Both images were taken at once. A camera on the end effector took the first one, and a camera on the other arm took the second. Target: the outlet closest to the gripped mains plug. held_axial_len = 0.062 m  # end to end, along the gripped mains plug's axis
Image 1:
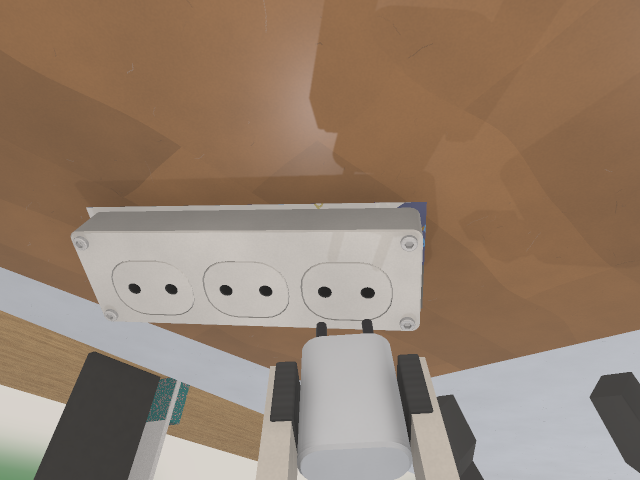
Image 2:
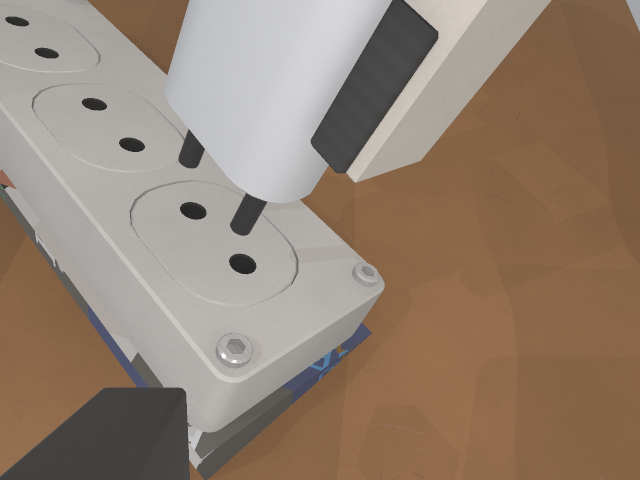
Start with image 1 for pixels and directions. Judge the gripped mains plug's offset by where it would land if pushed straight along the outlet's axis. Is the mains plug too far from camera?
Yes
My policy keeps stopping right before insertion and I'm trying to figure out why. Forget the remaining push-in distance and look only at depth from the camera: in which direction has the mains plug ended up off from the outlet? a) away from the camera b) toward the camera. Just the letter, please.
a
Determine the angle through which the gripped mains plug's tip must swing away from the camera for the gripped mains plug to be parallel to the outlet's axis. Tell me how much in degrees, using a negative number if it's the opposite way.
-1
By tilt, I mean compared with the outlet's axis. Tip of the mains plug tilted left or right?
Left
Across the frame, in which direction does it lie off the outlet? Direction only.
right
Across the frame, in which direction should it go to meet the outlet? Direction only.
left
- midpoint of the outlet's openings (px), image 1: (346, 292)
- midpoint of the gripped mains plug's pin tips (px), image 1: (344, 323)
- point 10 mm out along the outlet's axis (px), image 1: (344, 307)
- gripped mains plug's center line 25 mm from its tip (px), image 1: (347, 369)
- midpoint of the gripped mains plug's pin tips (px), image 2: (213, 194)
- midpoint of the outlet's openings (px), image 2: (217, 236)
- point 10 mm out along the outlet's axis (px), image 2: (228, 203)
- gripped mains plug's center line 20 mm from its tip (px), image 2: (247, 119)
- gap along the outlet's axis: 14 mm
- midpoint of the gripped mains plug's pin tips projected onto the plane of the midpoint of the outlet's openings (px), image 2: (198, 243)
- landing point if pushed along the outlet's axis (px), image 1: (346, 301)
